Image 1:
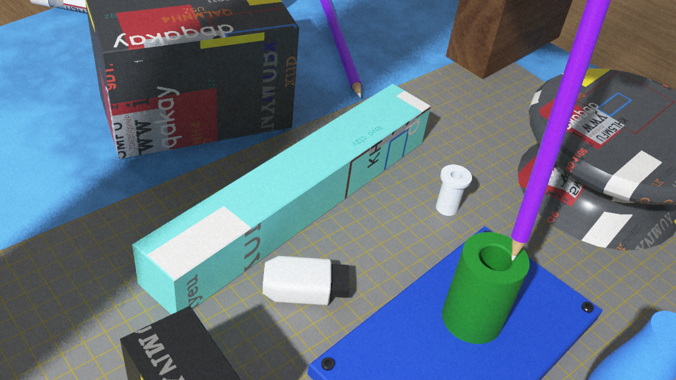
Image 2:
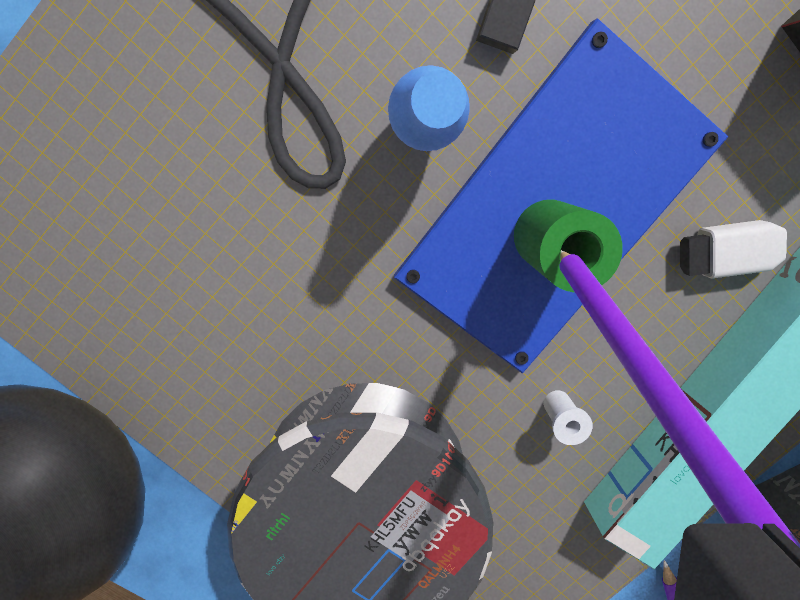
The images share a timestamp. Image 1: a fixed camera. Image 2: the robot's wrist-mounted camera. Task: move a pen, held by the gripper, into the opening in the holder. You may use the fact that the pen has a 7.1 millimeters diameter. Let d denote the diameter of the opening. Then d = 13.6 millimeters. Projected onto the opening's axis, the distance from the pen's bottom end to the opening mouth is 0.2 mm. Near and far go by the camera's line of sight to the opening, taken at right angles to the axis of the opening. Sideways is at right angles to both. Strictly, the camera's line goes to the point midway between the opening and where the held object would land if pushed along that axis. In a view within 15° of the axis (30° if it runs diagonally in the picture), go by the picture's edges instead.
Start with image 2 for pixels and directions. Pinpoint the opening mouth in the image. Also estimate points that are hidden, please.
(581, 252)
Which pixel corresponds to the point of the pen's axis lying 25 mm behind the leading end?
(583, 283)
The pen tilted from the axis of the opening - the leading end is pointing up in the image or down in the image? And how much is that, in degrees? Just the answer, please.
10° up
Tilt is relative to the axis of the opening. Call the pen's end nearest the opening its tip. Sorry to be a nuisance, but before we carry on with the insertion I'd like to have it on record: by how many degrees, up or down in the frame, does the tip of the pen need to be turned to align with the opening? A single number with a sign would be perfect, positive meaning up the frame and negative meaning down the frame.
-10°
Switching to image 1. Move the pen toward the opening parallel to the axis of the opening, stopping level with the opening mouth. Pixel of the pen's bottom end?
(512, 260)
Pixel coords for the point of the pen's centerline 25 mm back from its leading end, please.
(529, 209)
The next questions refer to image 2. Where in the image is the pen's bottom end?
(561, 251)
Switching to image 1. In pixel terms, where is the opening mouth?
(496, 256)
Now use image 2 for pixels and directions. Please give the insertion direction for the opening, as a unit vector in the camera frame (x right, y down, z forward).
[-0.02, -0.25, 0.97]
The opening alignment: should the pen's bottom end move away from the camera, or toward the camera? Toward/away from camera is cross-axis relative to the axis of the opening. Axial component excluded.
away
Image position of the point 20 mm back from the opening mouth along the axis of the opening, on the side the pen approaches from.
(602, 264)
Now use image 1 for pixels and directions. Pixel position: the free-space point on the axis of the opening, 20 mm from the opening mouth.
(509, 223)
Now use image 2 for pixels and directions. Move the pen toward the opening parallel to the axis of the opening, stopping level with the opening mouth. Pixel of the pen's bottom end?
(561, 251)
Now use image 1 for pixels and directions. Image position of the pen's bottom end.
(512, 259)
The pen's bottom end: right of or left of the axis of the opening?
right
